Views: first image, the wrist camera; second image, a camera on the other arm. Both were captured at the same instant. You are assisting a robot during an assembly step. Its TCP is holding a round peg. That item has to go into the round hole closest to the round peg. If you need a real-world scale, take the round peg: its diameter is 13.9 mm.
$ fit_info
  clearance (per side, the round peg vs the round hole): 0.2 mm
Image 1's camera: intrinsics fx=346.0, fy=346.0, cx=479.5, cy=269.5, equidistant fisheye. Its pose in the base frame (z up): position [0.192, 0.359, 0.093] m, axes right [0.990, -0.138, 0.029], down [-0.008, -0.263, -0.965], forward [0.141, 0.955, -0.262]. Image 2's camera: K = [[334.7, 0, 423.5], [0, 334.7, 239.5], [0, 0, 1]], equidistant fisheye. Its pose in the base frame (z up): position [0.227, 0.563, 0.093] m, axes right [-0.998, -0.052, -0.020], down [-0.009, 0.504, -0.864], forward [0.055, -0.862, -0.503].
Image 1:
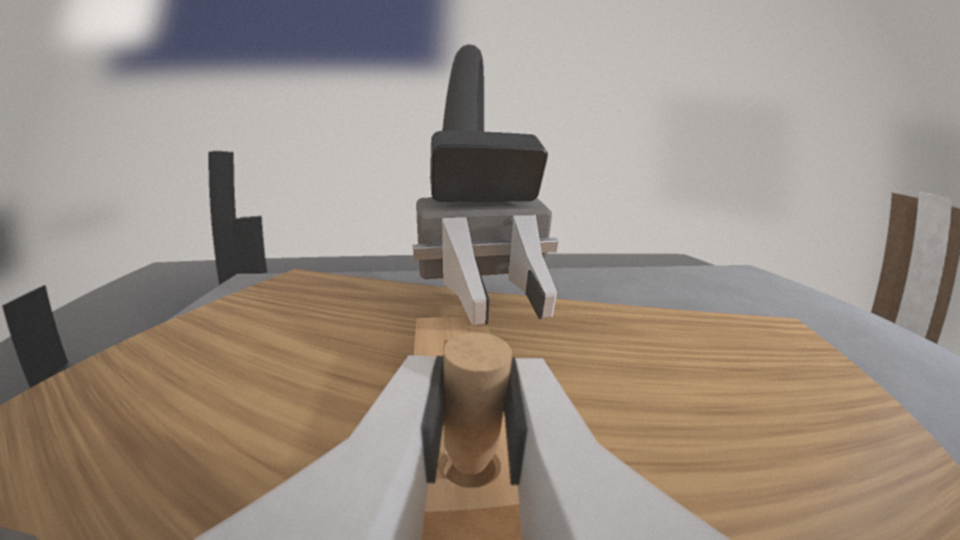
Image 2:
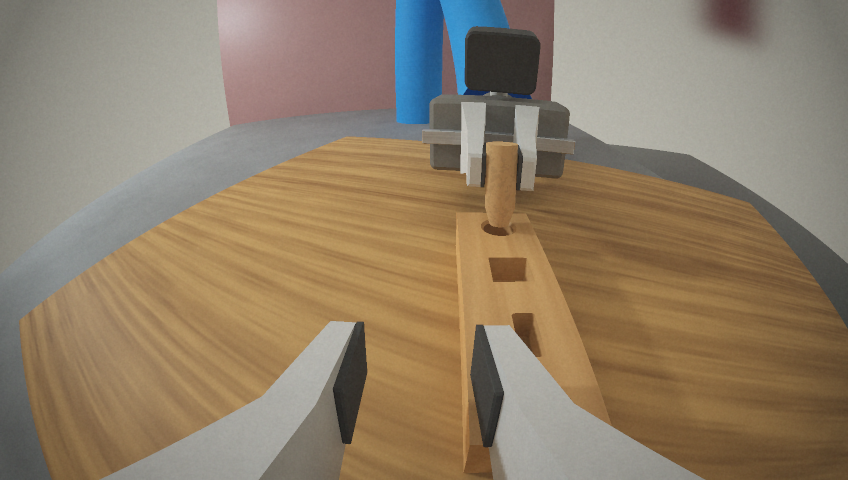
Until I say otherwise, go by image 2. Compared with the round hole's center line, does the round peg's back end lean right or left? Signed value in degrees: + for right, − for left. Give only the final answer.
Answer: -2
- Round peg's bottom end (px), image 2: (499, 223)
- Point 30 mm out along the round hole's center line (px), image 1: (471, 376)
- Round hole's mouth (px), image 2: (498, 227)
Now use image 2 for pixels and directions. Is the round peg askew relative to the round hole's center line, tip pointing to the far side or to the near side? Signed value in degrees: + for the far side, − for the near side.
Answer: -6
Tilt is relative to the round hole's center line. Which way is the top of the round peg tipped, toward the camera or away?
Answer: away
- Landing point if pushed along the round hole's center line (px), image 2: (498, 226)
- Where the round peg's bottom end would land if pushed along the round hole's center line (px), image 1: (469, 465)
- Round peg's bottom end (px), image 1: (469, 461)
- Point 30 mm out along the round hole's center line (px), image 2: (503, 165)
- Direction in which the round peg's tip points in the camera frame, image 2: [0.03, 0.91, 0.40]
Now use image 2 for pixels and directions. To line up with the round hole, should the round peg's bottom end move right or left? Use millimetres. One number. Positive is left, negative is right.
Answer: 0.0
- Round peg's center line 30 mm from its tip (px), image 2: (501, 160)
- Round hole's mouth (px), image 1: (469, 465)
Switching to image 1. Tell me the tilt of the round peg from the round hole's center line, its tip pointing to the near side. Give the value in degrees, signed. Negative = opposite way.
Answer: -6
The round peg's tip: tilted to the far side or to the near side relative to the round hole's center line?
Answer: Far side
